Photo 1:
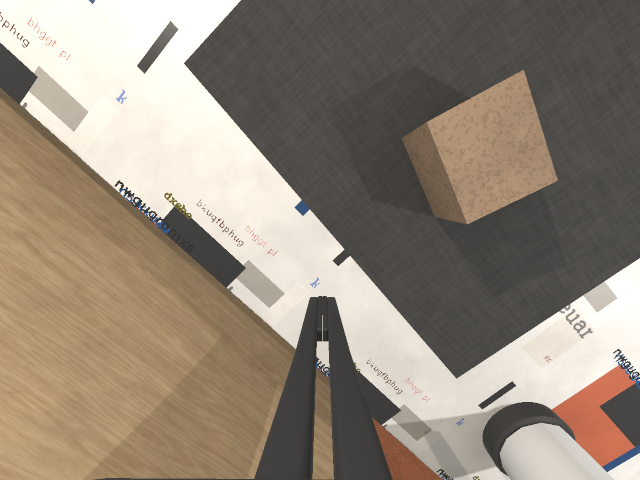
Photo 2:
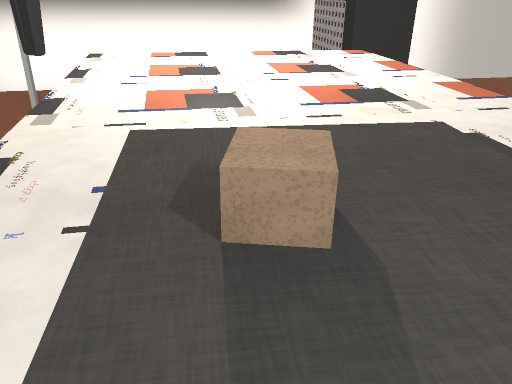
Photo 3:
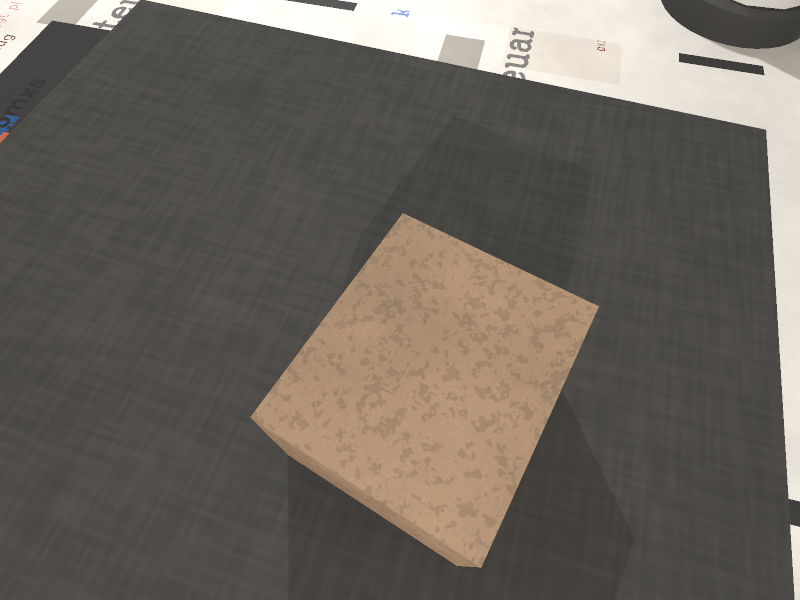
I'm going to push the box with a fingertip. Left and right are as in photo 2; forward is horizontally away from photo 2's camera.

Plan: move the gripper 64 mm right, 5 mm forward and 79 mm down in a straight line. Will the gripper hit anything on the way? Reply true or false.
false
